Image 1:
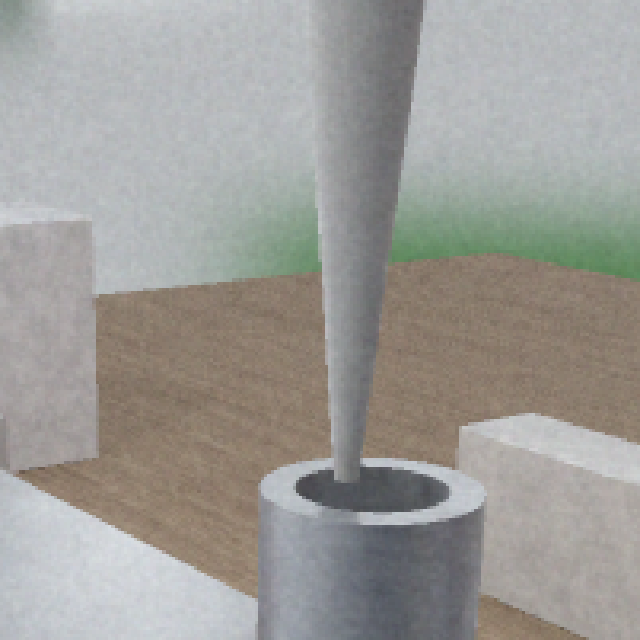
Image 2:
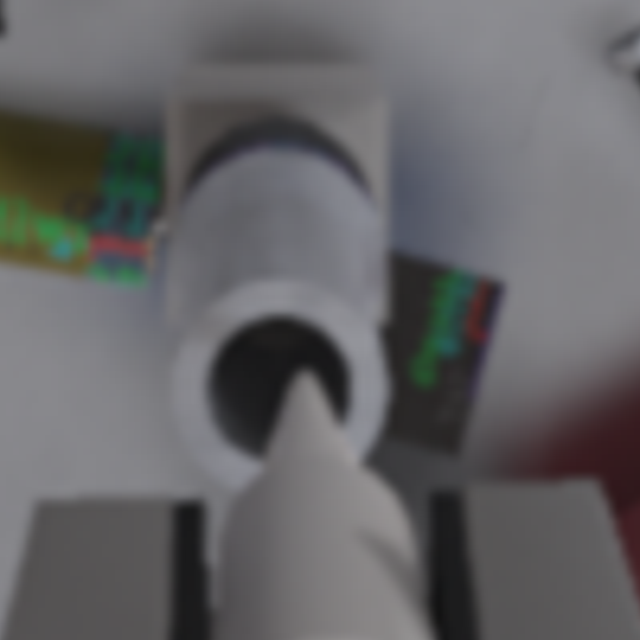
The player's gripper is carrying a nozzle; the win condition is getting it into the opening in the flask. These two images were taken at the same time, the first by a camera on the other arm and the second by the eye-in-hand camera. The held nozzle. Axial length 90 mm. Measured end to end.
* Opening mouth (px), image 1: (372, 488)
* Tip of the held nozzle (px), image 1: (346, 479)
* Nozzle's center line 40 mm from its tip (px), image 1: (363, 33)
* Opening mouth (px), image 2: (279, 389)
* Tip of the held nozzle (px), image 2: (304, 384)
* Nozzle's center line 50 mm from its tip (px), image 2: (314, 549)
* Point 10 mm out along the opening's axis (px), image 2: (279, 415)
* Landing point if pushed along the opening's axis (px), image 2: (304, 382)
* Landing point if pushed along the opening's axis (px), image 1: (345, 489)
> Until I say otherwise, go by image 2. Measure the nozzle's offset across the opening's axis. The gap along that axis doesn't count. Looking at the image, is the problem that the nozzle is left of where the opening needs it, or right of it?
It's right of it.
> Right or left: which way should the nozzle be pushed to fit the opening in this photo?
It should be pushed to the left.
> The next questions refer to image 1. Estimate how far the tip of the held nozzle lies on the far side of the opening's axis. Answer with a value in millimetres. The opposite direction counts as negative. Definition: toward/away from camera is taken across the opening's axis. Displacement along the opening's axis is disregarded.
-0.6
